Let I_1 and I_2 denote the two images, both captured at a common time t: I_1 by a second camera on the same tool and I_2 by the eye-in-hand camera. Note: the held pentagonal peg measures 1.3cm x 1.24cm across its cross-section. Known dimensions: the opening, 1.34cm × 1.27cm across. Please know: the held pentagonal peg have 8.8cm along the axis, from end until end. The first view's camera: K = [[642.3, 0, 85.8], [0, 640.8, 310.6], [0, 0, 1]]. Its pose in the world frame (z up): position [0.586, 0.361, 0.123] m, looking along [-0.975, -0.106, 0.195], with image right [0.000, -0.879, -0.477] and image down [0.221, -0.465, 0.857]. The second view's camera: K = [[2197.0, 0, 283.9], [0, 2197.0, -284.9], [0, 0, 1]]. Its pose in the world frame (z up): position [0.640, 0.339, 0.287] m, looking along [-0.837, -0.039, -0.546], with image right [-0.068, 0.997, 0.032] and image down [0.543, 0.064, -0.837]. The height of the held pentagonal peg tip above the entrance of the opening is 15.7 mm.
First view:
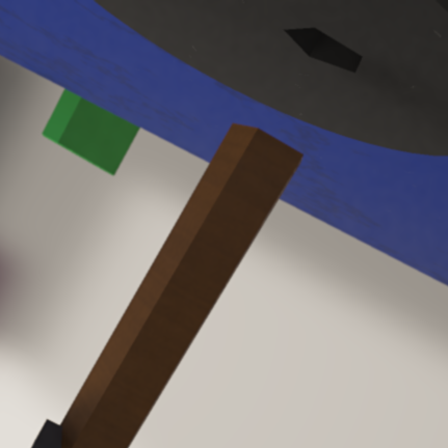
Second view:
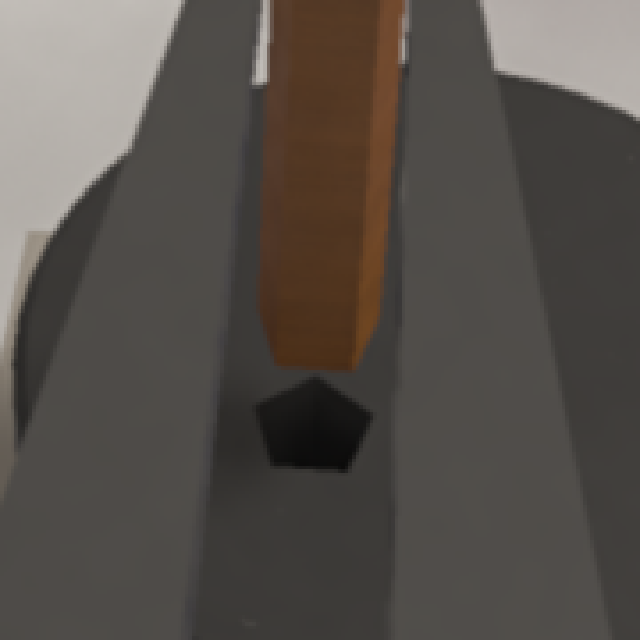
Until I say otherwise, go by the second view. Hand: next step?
It's lined up and straight, so push it straight in.
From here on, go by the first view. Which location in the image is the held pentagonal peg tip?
x=270, y=142
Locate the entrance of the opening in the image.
x=324, y=49
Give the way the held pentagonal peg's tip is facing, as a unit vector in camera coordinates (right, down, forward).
[0.48, -0.86, -0.19]
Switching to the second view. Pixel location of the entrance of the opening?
x=312, y=426
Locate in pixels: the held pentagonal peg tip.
x=317, y=328
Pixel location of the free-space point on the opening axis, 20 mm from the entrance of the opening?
x=320, y=299
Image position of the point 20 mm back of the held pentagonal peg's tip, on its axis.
x=325, y=191
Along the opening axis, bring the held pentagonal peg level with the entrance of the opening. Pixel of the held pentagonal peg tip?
x=311, y=426
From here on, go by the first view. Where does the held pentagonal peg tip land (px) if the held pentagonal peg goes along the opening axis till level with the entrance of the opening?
x=325, y=49
